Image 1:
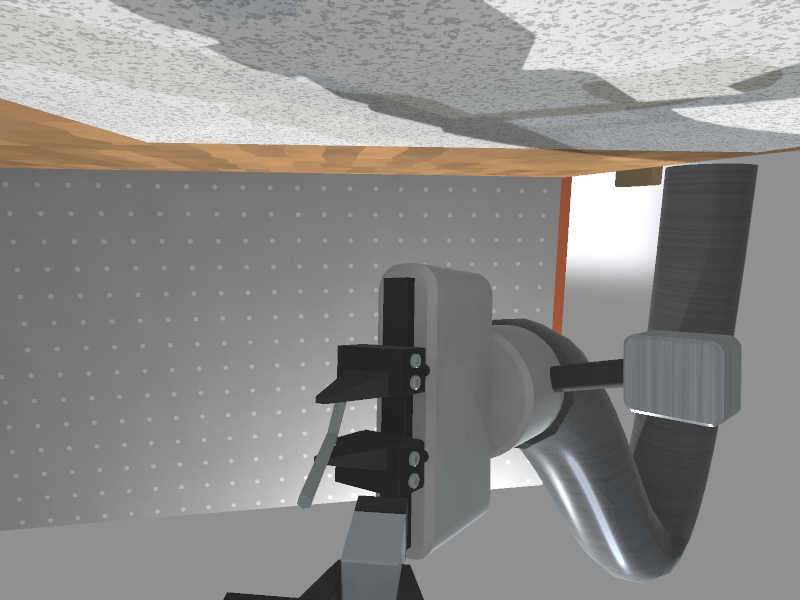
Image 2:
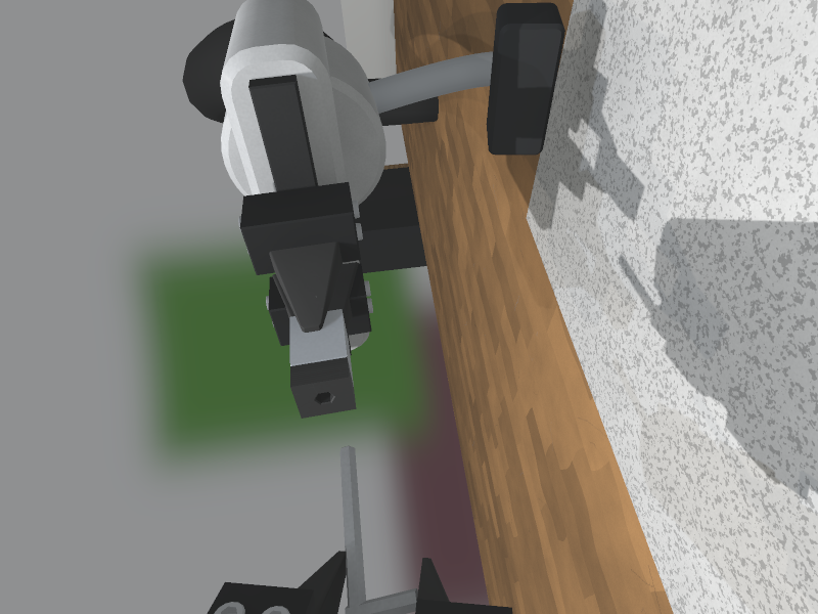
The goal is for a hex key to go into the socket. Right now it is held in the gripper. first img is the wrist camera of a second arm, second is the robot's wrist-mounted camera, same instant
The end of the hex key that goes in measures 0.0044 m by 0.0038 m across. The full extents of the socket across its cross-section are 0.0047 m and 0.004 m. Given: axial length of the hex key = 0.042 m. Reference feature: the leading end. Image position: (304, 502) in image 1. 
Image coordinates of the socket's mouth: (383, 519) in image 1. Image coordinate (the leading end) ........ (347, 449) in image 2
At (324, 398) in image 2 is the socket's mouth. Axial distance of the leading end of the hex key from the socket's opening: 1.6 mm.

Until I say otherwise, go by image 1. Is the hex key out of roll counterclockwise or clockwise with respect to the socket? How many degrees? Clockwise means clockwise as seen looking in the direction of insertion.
14.1 degrees counterclockwise
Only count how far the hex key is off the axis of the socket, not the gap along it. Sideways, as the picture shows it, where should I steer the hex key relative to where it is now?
Further right
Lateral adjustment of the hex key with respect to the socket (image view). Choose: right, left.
Right
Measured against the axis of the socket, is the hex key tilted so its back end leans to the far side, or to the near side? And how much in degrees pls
2.2 degrees to the far side
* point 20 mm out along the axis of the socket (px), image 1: (390, 477)
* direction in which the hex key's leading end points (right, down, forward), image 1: [-0.06, 0.20, -0.98]
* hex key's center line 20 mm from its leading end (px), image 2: (351, 522)
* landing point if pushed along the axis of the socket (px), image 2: (346, 444)
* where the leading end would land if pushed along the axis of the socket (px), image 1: (302, 506)
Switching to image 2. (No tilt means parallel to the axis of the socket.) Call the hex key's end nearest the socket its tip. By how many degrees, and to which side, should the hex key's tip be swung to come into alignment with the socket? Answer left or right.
1.6 degrees, left
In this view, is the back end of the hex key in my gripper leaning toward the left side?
Yes
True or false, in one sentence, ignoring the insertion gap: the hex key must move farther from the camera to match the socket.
False, it must not move farther from the camera.
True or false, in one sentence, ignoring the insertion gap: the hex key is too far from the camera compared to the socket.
True, it is too far from the camera.
